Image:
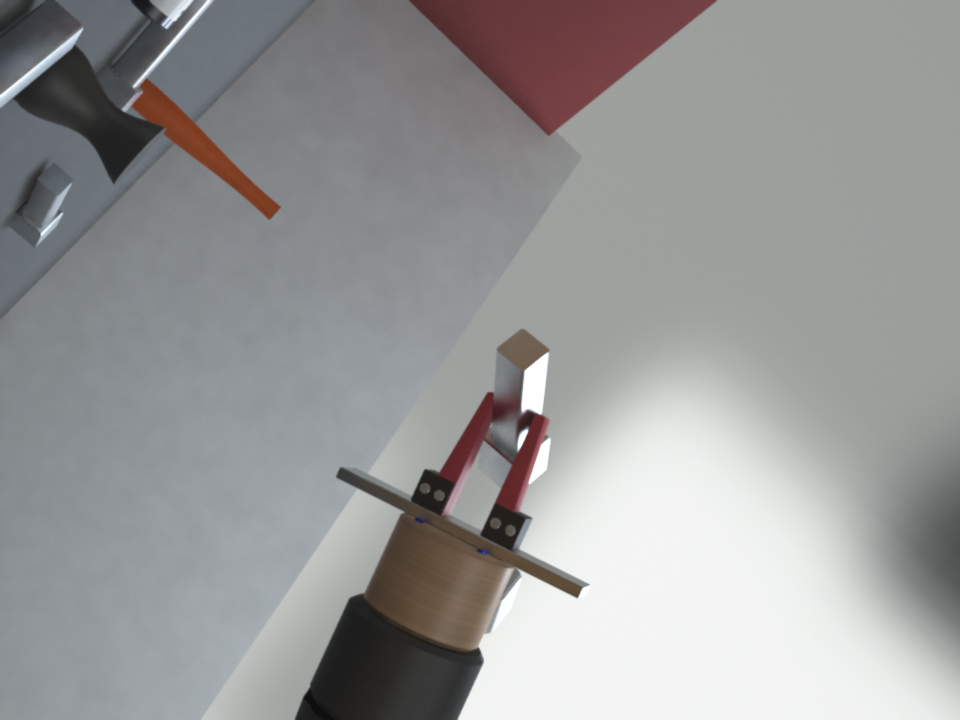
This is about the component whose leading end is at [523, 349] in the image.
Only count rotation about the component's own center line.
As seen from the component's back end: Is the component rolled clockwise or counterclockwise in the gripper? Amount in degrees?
counterclockwise, 17°

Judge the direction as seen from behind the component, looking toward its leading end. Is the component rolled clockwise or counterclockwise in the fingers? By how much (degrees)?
counterclockwise, 17°

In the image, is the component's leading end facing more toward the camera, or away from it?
toward

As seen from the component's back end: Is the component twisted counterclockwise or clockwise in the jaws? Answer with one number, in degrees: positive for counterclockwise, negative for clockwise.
+17

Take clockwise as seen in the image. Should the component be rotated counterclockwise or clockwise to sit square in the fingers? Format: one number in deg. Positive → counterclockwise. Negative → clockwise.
+17
